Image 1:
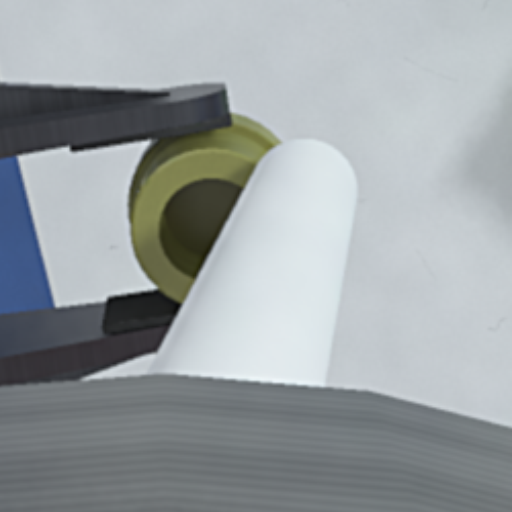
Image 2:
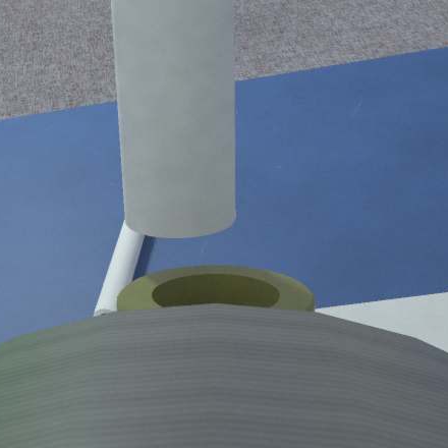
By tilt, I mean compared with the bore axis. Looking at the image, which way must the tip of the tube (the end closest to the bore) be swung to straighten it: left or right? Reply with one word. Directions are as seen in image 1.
left
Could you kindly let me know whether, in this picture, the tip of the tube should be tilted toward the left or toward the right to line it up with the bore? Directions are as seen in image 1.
The tip should be tilted toward the left.
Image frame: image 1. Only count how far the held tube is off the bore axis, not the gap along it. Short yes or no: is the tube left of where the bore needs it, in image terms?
No
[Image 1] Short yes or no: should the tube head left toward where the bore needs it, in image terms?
Yes
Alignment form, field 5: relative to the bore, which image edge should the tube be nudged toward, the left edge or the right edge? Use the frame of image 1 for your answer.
Left edge
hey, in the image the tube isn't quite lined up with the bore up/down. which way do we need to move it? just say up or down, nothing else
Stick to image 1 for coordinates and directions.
down
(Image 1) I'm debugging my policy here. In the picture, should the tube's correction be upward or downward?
Downward
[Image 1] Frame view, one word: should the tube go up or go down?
down
